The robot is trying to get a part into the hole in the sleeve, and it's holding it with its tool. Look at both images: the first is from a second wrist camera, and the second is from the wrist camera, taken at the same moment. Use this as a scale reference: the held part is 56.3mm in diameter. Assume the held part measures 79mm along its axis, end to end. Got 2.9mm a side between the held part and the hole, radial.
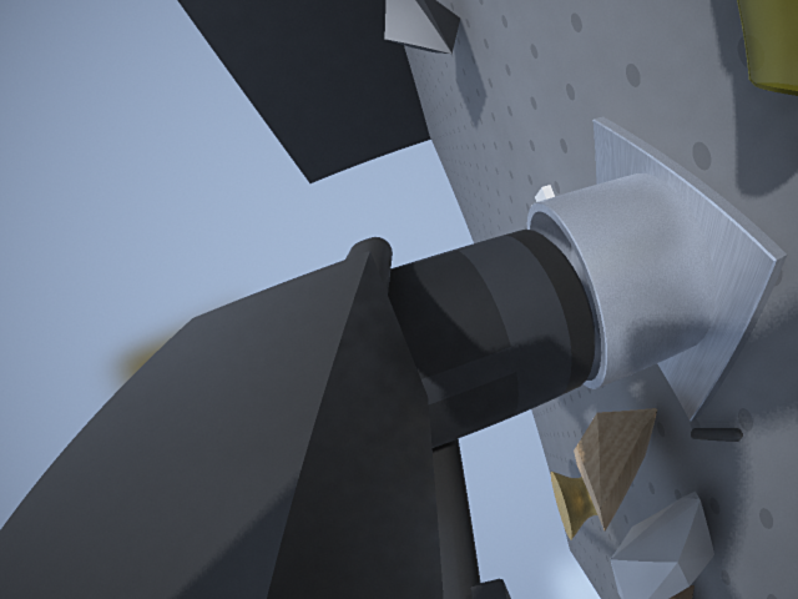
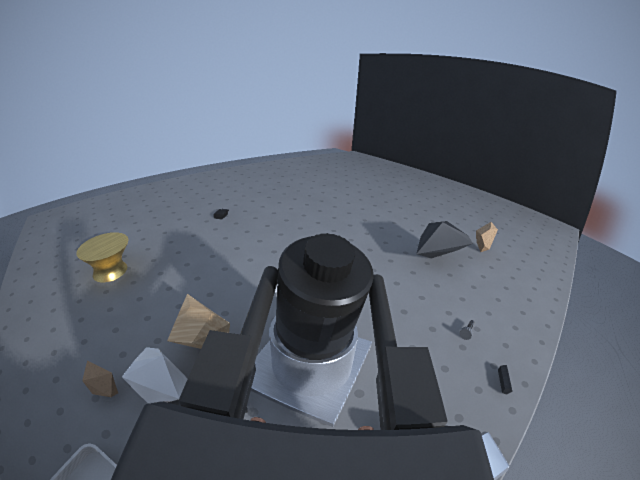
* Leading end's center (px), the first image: (548, 309)
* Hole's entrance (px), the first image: (561, 297)
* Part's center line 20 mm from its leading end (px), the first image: (496, 328)
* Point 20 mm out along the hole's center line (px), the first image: (509, 314)
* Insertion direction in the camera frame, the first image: [0.94, -0.31, -0.12]
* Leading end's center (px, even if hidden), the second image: (313, 327)
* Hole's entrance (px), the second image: (313, 329)
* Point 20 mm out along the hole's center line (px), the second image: (315, 310)
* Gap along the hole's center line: 7.2 mm
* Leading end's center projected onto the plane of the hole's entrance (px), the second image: (313, 334)
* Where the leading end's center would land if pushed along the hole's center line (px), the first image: (567, 302)
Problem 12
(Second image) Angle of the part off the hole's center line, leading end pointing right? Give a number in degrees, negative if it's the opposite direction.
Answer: -5
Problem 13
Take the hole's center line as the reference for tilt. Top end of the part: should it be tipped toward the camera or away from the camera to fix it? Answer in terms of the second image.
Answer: away
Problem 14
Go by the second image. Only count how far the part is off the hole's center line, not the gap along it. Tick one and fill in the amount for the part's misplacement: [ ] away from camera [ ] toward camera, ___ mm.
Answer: Toward camera, 5.1 mm
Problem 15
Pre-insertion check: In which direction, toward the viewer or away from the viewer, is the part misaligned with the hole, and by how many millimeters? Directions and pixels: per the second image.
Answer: Toward the viewer, 5.1 mm
